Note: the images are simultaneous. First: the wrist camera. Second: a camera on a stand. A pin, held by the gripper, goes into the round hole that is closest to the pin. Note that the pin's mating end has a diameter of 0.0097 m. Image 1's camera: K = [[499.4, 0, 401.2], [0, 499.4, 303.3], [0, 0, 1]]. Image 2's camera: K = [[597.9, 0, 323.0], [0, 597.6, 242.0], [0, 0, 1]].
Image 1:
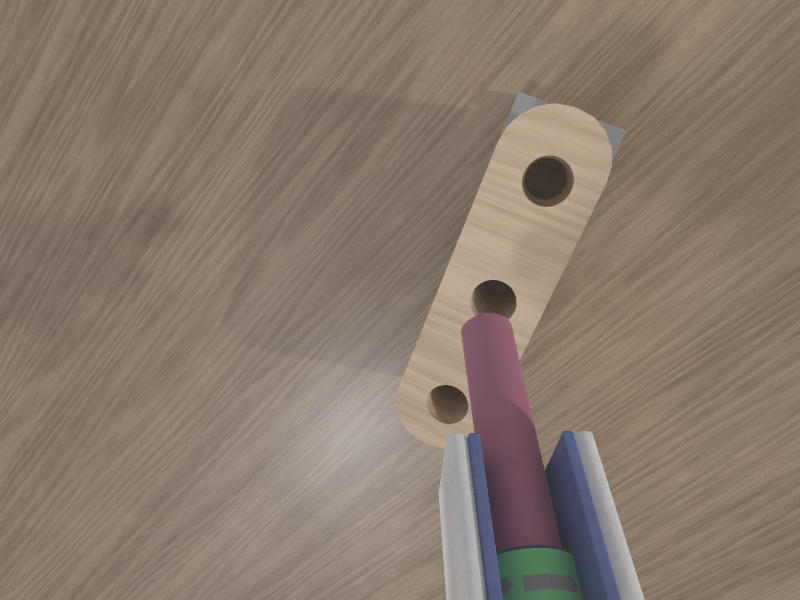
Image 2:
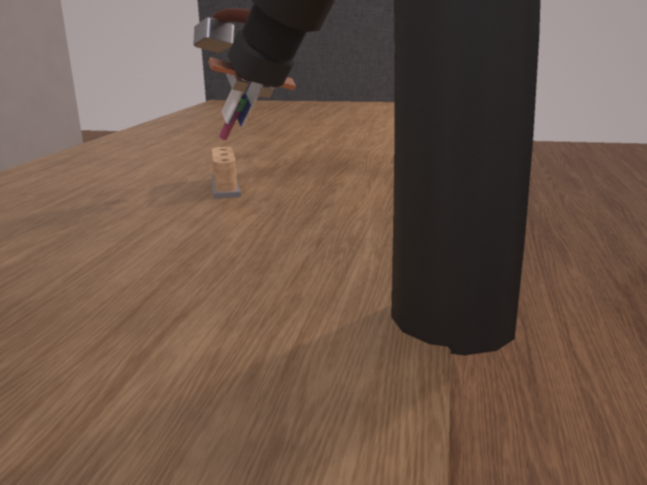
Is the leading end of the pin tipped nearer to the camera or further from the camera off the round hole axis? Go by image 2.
Further
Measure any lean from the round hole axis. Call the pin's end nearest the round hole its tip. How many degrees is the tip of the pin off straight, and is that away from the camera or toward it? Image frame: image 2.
25.7°, away from the camera
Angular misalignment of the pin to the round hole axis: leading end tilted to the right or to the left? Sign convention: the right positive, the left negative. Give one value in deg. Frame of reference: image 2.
-24.4
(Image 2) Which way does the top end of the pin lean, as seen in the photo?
Right
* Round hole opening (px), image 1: (493,302)
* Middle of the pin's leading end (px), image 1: (485,324)
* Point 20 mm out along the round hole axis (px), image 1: (484,328)
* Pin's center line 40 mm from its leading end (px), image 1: (524,543)
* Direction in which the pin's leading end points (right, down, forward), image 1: [-0.02, -0.73, 0.69]
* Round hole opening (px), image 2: (224,154)
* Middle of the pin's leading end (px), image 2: (222,138)
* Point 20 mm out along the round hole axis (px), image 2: (222,136)
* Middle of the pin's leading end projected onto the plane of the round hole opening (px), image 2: (223,154)
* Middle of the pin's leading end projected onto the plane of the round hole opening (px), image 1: (493,301)
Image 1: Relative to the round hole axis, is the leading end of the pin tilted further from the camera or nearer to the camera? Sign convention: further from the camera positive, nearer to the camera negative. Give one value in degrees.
-28.2
